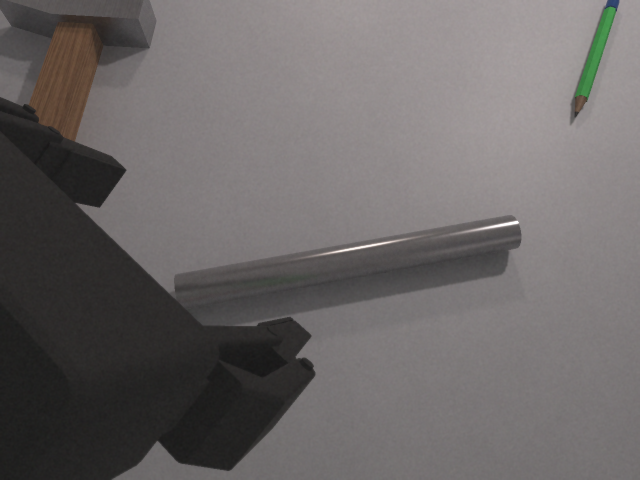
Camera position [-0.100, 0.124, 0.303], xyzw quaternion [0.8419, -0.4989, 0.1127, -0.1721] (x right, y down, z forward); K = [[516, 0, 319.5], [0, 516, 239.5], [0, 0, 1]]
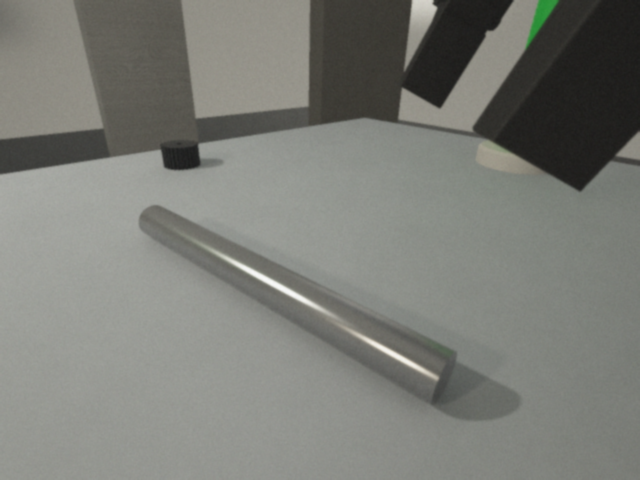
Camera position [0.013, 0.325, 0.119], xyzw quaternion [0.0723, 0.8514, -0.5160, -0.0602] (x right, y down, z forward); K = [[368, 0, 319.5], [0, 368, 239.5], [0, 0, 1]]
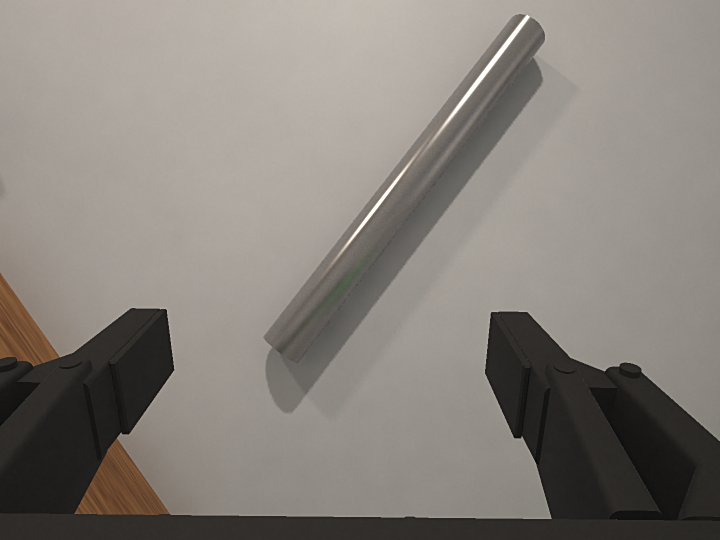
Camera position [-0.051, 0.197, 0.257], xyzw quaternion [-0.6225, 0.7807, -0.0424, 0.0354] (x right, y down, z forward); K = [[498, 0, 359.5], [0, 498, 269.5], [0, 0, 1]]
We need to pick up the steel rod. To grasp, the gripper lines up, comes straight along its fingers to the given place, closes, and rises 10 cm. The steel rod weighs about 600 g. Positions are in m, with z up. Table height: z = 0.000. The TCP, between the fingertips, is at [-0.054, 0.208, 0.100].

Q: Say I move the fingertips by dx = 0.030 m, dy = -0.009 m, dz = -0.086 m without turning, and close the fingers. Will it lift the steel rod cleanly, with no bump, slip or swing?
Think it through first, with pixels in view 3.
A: Open fingertips: [243, 270] and [445, 272]
Their height above the table: 0.014 m
Way in: clear.
The fingers overlap it by 0.013 m from their tips.
They meet a corner or a slope.
That's too steep for friction to hold.
Answer: No

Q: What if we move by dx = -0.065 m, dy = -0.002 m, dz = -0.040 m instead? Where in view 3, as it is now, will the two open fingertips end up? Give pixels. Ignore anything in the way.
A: [247, 503] and [509, 505]

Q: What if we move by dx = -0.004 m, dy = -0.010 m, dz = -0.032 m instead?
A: [231, 342] and [494, 344]
